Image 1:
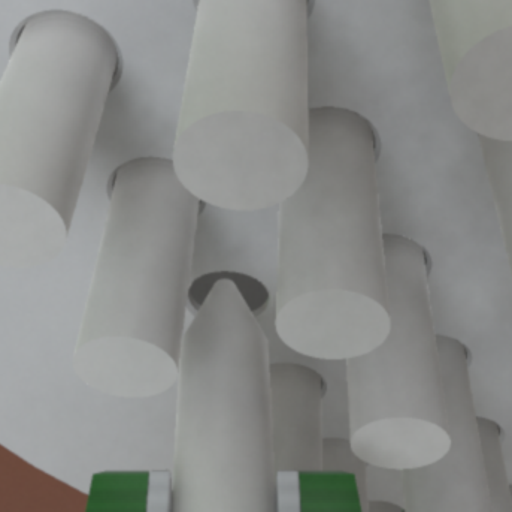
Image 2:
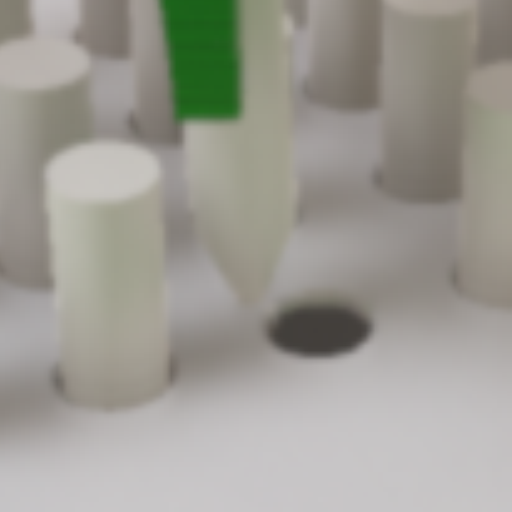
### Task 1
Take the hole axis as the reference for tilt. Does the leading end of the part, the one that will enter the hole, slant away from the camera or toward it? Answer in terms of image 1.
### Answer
away
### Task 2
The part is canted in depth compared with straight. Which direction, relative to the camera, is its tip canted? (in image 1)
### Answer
Away from the camera
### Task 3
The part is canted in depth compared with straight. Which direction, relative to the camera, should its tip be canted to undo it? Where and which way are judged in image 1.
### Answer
Toward the camera
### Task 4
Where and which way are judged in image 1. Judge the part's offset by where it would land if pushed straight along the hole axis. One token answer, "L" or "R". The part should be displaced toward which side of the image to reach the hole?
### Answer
R
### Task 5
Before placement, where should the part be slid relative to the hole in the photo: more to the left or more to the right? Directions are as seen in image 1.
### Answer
It should be slid more to the right.
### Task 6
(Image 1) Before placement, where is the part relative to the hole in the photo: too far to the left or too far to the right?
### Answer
It's too far to the left.
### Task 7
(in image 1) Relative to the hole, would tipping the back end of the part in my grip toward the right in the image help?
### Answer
No
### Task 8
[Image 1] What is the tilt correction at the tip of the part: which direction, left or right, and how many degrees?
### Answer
Right, 4°
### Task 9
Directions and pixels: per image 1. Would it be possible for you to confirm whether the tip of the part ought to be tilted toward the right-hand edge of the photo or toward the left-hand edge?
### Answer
It ought to be tilted toward the right-hand edge.
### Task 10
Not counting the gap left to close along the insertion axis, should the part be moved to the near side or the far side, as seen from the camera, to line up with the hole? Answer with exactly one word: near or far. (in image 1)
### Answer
far
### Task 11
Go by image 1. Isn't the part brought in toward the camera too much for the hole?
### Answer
Yes
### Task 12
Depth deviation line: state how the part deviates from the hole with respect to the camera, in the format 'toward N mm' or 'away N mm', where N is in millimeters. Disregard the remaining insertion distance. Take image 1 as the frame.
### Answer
toward 8.0 mm
